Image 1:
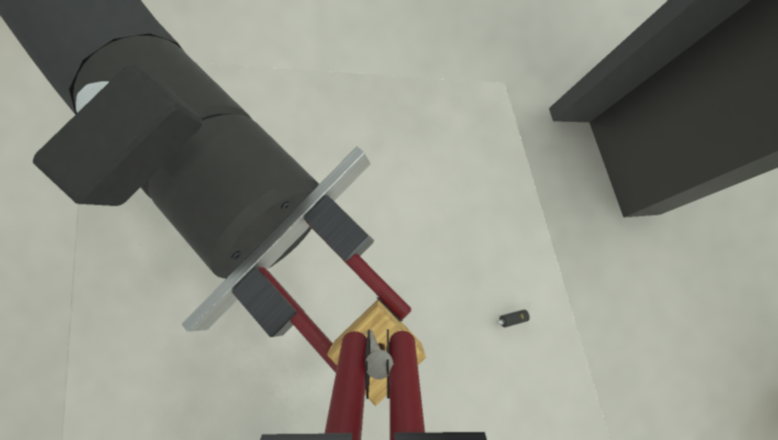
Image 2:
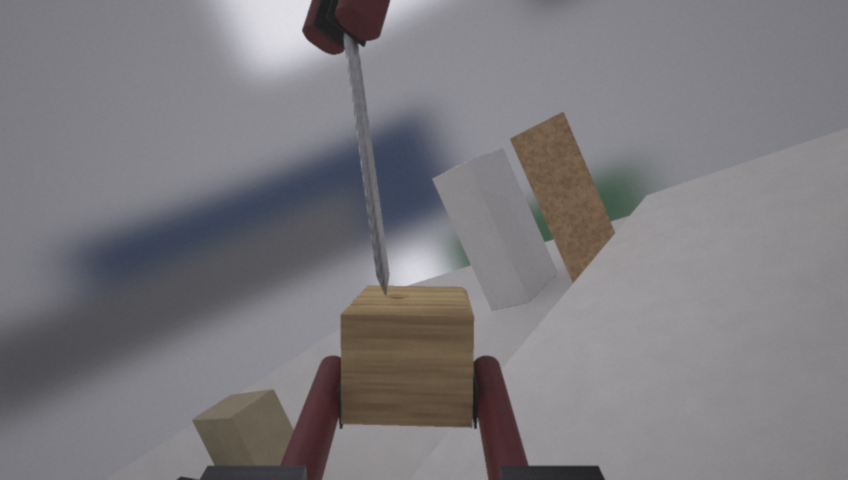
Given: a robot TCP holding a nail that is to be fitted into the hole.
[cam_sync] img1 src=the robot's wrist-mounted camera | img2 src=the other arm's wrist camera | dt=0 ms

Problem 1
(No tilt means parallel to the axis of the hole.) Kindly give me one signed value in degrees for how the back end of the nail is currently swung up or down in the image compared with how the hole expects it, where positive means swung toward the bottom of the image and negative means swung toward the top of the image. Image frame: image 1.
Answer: -6°
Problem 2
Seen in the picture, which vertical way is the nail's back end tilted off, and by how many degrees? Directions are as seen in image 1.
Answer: Up, 6°
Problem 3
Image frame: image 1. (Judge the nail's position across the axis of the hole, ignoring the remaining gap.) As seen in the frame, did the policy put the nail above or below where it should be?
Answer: Above
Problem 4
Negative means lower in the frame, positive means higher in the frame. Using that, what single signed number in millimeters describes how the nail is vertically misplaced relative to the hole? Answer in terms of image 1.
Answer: +7.8 mm
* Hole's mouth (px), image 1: (380, 348)
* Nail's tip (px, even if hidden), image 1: (369, 331)
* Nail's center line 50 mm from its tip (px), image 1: (374, 349)
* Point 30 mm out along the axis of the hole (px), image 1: (378, 370)
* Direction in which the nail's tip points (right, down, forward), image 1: [-0.08, 0.16, 0.98]
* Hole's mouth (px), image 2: (397, 296)
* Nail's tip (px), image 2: (385, 295)
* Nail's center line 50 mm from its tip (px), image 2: (356, 84)
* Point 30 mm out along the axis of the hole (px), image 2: (398, 180)
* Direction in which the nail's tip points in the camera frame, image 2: [0.13, 0.99, 0.09]
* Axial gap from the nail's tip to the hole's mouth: 0.0020 m
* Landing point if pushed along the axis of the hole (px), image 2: (385, 303)
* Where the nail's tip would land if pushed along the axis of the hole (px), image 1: (369, 330)
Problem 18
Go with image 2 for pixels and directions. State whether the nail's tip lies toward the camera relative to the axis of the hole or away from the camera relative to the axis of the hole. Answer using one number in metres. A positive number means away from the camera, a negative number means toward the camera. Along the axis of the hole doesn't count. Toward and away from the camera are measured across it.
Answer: -0.0085
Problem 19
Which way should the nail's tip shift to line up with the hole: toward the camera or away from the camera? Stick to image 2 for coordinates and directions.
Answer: Away
